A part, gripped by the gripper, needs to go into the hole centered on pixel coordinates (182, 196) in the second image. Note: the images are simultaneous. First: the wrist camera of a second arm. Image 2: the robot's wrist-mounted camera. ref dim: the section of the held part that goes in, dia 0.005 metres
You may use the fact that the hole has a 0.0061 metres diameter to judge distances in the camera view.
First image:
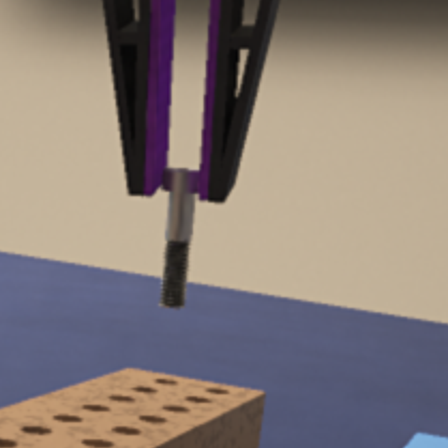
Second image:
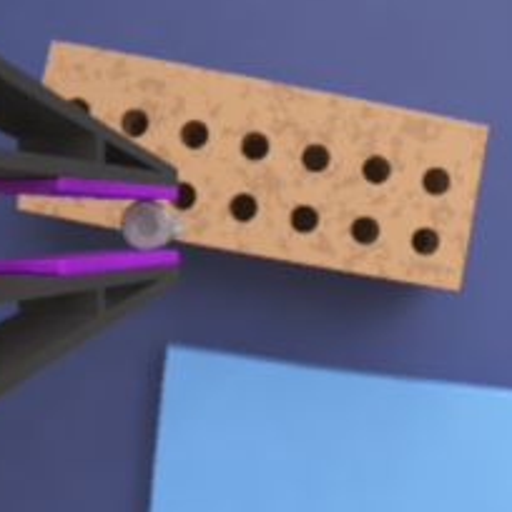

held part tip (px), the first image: (171, 306)
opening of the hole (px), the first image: (127, 430)
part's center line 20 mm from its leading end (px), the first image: (182, 194)
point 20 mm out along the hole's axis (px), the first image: (137, 325)
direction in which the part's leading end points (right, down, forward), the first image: [-0.06, 0.96, 0.26]
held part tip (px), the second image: (169, 226)
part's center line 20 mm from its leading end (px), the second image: (150, 225)
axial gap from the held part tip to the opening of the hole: 24.3 mm
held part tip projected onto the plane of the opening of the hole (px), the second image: (183, 225)
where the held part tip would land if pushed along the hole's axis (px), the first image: (158, 435)

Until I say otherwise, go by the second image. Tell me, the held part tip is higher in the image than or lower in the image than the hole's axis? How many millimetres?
lower, 6.0 mm

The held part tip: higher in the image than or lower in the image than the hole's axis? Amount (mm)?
lower, 6.0 mm

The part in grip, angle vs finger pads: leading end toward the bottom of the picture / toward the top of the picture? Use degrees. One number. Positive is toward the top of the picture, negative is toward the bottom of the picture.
0

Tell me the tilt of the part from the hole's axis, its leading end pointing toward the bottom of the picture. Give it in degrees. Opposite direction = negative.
0

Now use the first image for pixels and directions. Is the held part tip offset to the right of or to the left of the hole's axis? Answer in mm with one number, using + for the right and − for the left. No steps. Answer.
5.9

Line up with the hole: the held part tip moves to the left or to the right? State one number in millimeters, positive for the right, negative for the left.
-5.9
